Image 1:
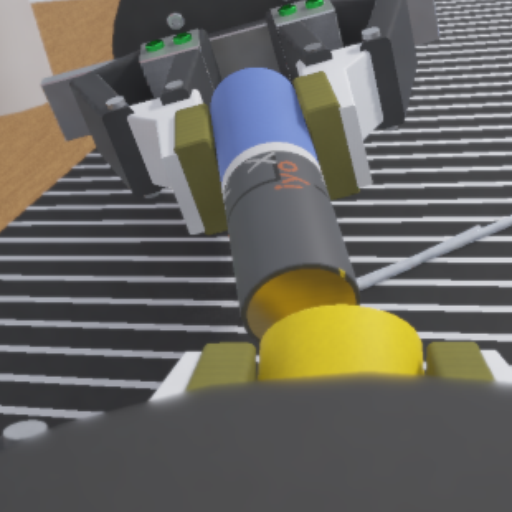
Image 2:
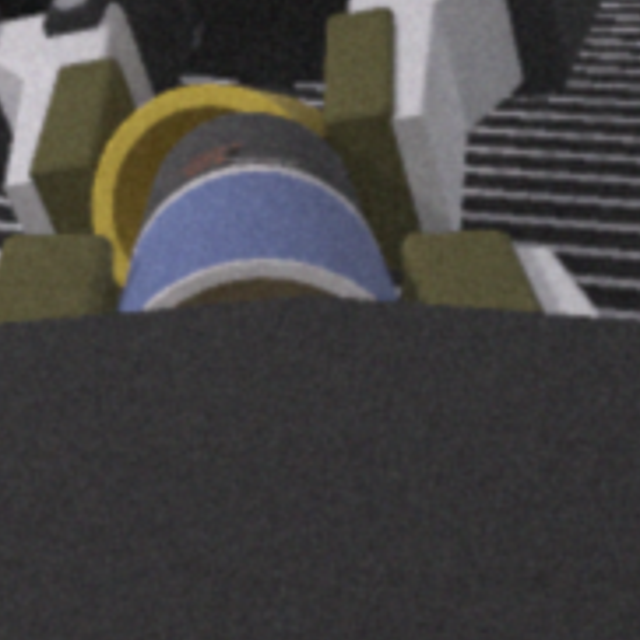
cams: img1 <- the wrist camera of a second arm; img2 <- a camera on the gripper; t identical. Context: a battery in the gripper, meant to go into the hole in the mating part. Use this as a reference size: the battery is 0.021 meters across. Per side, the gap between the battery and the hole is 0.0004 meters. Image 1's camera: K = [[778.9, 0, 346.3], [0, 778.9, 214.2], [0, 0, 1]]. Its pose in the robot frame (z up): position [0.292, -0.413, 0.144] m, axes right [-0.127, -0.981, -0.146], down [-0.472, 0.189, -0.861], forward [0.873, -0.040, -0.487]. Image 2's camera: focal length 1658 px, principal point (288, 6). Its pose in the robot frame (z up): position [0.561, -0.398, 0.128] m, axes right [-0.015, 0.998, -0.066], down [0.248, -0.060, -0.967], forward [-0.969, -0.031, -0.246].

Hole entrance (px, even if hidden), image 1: (340, 348)
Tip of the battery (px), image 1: (302, 310)
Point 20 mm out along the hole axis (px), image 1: (339, 251)
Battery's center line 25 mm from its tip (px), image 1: (281, 220)
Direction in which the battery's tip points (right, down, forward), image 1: [0.21, 0.61, -0.77]
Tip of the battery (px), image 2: (252, 212)
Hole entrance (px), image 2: (208, 205)
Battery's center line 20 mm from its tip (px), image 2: (254, 254)
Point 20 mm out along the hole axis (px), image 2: (158, 210)
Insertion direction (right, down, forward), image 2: [0.19, 0.09, 0.98]
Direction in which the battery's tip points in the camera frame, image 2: [-0.03, -0.07, 1.00]
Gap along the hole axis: 8.5 mm
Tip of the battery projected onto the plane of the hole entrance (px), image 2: (269, 210)
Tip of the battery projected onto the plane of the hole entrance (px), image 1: (300, 353)
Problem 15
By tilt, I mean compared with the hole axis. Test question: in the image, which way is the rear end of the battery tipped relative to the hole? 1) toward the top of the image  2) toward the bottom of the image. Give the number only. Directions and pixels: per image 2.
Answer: 2
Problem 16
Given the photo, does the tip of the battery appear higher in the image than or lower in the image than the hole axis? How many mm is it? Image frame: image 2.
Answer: Lower, 0.5 mm
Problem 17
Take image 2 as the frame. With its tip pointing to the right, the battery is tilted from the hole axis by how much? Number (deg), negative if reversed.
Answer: -13
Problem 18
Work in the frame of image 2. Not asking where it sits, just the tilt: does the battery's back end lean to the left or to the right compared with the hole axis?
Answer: Right
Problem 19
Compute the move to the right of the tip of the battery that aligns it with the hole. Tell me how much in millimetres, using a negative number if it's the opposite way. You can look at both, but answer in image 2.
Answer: -6.7
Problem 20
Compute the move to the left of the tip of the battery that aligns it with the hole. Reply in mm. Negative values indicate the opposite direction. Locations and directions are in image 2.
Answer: 6.7
